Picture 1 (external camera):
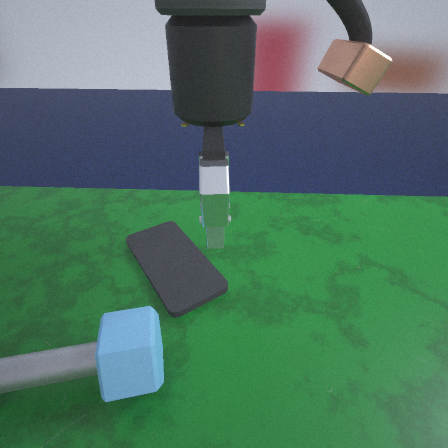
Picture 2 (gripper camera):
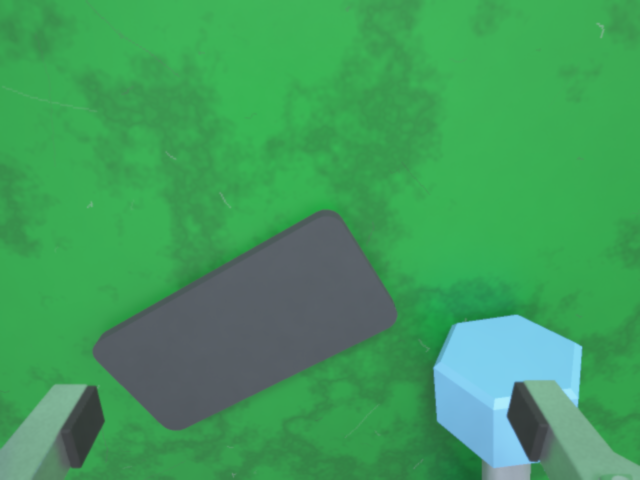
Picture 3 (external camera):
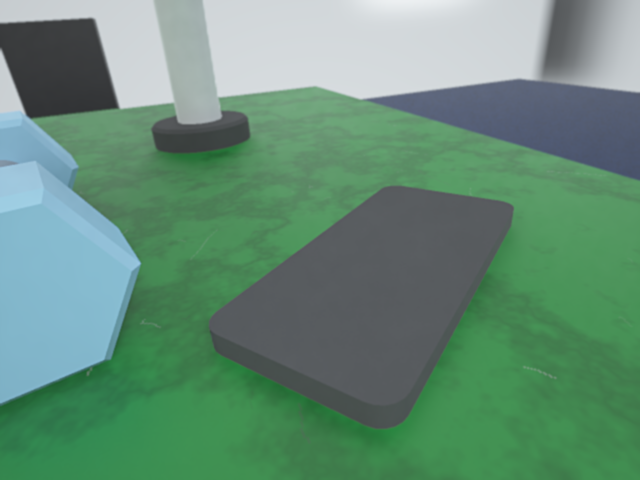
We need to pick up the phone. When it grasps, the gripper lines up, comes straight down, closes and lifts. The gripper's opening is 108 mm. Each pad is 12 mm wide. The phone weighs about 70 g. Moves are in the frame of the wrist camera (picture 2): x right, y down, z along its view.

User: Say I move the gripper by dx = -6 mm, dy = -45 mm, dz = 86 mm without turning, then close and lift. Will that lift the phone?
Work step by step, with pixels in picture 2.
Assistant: Open fingertips: [178, 235] and [418, 234]
Their height above the table: 11 mm
Way in: clear.
Between the pads: nothing. They close 2 mm short of it.
Answer: No.

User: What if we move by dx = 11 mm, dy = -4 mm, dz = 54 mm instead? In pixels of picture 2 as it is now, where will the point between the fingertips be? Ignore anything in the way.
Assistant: [340, 339]

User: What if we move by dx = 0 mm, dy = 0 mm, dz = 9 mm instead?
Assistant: [309, 389]

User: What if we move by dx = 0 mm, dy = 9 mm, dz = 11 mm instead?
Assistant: [308, 416]

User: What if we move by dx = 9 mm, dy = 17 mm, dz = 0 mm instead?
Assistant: [340, 465]

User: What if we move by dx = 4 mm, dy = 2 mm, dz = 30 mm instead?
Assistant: [322, 375]

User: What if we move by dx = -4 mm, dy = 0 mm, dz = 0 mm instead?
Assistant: [293, 400]

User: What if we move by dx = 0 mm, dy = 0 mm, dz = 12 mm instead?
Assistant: [309, 386]
